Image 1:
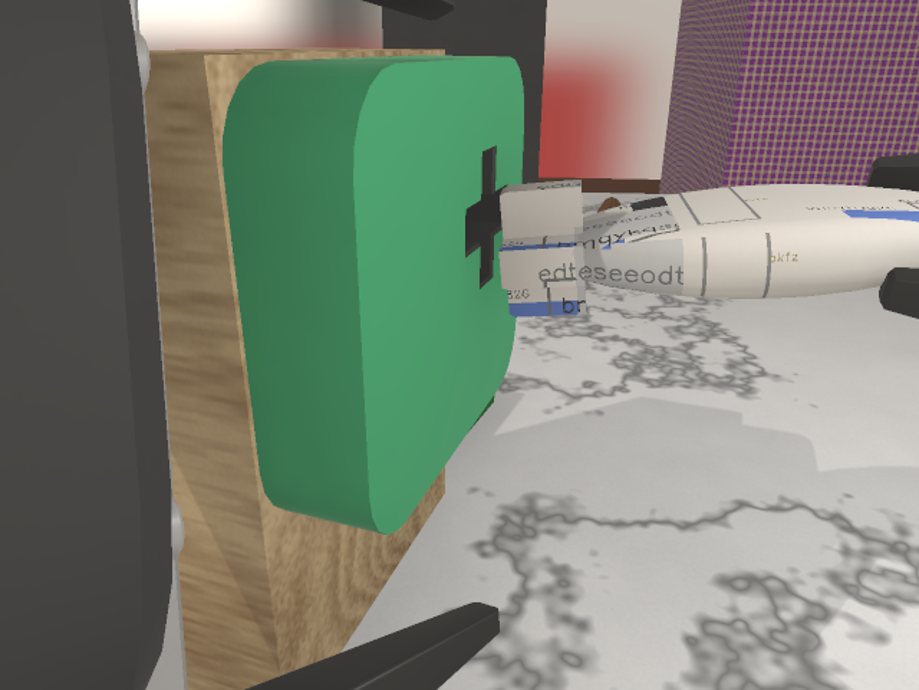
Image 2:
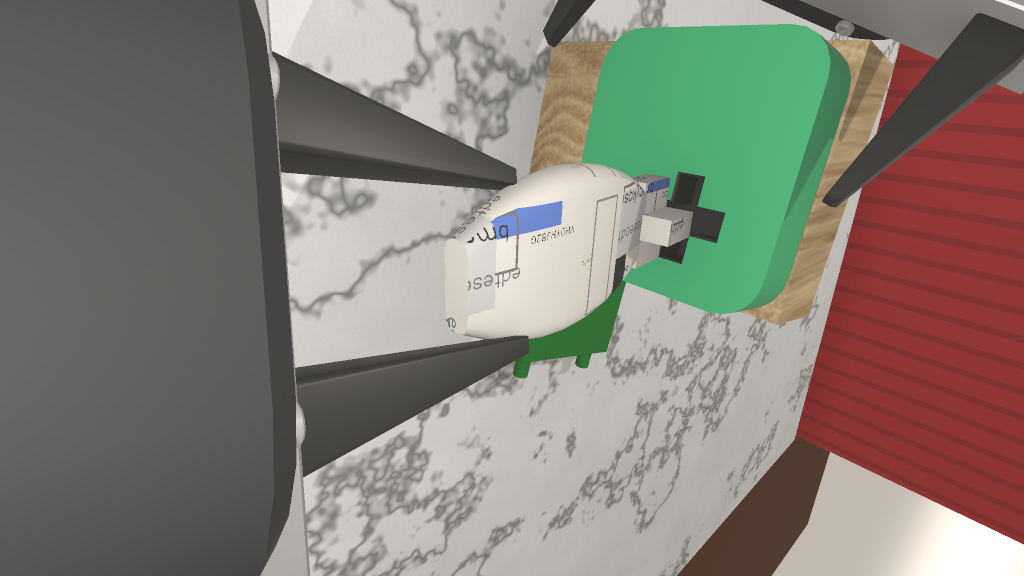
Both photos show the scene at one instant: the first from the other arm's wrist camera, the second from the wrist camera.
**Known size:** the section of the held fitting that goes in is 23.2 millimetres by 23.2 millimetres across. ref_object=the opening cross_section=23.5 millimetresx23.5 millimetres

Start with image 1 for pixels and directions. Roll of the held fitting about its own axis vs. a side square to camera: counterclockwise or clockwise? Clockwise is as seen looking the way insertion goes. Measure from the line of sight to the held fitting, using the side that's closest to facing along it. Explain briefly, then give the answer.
Across its tip, its midline runs from [501, 192] to [511, 308]
Square to the camera, that would run from [503, 191] to [509, 311]
So it's rolled about 15° counterclockwise
Answer: counterclockwise

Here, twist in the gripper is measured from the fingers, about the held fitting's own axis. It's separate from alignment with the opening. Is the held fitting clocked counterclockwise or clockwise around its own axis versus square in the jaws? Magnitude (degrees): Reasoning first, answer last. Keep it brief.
Across its tip, its midline runs from [501, 192] to [511, 308]
Square in the fingers, that would run from [499, 200] to [512, 298]
So it's rolled about 20° clockwise
Answer: clockwise, 20°

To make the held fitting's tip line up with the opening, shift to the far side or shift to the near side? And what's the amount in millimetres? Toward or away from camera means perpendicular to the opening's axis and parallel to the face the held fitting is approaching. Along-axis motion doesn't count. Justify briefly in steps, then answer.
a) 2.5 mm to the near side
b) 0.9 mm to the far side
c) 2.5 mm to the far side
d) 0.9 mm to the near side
Image 1: tip at [506, 252], opening at [488, 218]
Image 2: tip at [653, 215], opening at [679, 218]
Let g be the gap along the axis, d the offset away from image 1's camera, and s the offset downward in image 1
s ≈ 5.8 mm
In image 1 it looks 3.9 mm out along the axis: 0.96 g + 0.29 d - 0.01 s = 3.9
In image 2 it looks 0.0 mm across the axis (down is positive): 0.92 d - 0.4 s = 0.0
Solving: g = 3.4 mm, d = 2.5 mm
Answer: a

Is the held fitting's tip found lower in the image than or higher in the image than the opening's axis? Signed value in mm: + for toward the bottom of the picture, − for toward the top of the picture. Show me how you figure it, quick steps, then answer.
Tip at [506, 252], opening at [488, 218]
Gap along the axis ≈ 3.4 mm
Pushed straight in, it lands at [488, 250]
Its miss has a component of 31.8 px toward the bottom of the picture
Scale that way ≈ 5.53 px/mm
Offset = 31.8 / 5.53 = 5.8 mm
Answer: 5.8

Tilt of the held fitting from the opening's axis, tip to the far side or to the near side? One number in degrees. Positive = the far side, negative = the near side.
-9

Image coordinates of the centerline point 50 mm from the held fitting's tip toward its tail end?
[796, 234]

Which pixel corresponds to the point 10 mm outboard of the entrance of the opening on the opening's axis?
[541, 223]

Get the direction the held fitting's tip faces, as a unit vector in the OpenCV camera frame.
[-0.98, 0.04, 0.18]

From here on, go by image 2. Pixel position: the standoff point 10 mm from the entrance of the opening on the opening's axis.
[661, 216]

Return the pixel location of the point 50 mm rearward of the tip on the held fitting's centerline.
[547, 254]

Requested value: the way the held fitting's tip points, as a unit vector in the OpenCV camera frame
[0.66, -0.27, 0.71]

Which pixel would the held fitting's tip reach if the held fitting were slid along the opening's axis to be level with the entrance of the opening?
[660, 216]
